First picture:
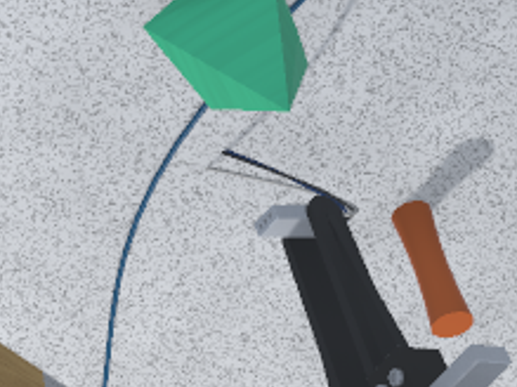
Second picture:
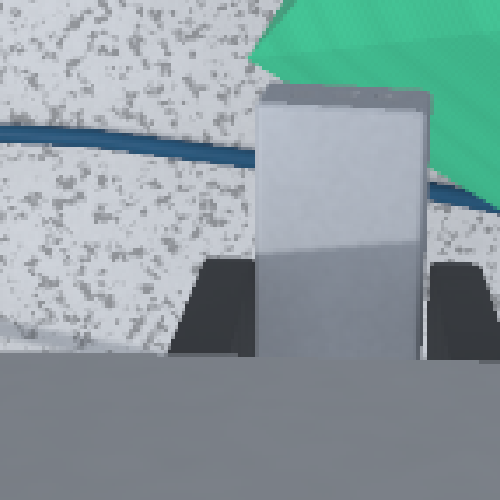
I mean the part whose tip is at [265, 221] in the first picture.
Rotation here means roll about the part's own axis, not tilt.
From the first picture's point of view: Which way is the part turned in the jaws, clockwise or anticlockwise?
Clockwise

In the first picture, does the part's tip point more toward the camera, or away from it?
Toward
